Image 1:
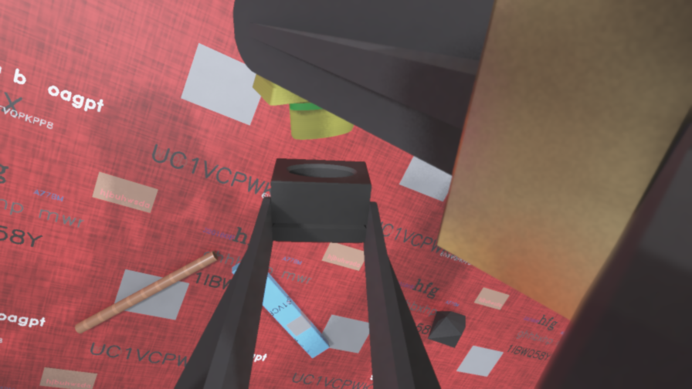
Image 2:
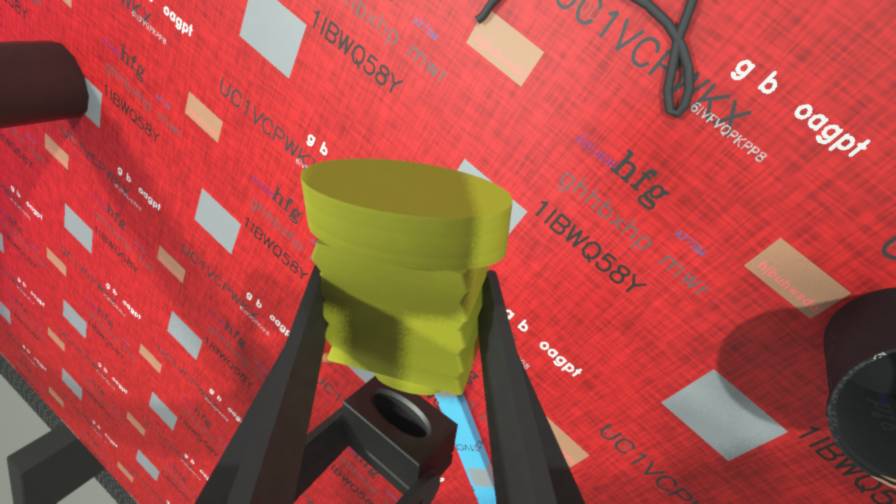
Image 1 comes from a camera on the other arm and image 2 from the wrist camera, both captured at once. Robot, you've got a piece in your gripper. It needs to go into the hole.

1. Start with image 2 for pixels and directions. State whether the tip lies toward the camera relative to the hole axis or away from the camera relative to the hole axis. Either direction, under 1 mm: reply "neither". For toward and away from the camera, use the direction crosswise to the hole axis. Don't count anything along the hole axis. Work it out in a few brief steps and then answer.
Image 2: tip at (407, 381), hole at (399, 412)
Image 1: tip at (323, 133), hole at (321, 170)
Let g be the gap along the axis, d the offset away from image 2's camera, and s the offset to the right in image 2
s ≈ 1.9 mm
In image 2 it looks 8.4 mm out along the axis: 0.57 g + 0.82 d - 0.01 s = 8.4
In image 1 it looks 11.7 mm out along the axis: 0.9 g + 0.33 d + 0.29 s = 11.7
Solving: g = 11.6 mm, d = 2.2 mm
Answer: Away
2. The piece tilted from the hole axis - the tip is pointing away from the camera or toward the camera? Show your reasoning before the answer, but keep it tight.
Tip at (407, 381)
50 mm back along its center line: (404, 235)
If it were straight, that would be at (415, 240)
The difference has a component of 4.7 px away from the camera
At about 2.5 px/mm, that's 4.7 / 2.5 = 1.9 mm
Its tail end leans asin(1.9 / 50) = 2° that way, so its tip points toward the camera
Answer: Toward
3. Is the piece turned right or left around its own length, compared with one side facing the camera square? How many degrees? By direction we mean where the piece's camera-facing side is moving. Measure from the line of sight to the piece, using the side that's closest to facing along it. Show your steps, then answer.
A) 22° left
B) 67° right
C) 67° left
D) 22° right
Across its tip, its midline runs from (377, 373) to (439, 390)
Square to the camera, that would run from (374, 383) to (440, 380)
So it's rolled about 22° left
Answer: A
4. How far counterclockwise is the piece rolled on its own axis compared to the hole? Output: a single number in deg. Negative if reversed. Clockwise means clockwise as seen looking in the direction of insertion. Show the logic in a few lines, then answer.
Across its tip, its midline runs from (377, 373) to (439, 390)
Matched to the hole, that would run from (384, 365) to (433, 399)
So it's rolled about 21° counterclockwise
Answer: 21
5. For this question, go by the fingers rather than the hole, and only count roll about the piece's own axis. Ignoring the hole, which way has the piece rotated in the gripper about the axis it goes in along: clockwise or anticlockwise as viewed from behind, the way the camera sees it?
clockwise
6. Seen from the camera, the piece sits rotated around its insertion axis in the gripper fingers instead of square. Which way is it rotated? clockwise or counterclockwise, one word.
clockwise
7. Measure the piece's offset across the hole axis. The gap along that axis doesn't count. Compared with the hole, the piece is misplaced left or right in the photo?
Right
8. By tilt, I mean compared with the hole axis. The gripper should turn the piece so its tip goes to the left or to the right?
So the tip goes to the left.
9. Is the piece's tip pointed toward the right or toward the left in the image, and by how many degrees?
Toward the right, 3°
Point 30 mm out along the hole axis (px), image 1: (325, 75)
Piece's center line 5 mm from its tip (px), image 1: (322, 118)
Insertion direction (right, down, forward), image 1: [-0.07, 0.87, 0.49]
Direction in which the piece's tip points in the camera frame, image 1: [-0.01, 0.86, 0.50]
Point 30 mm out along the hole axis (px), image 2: (402, 343)
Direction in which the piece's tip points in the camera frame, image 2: [-0.03, 0.83, 0.56]
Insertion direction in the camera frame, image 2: [-0.09, 0.80, 0.59]
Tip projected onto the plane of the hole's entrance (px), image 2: (406, 406)
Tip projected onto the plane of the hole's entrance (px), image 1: (321, 166)
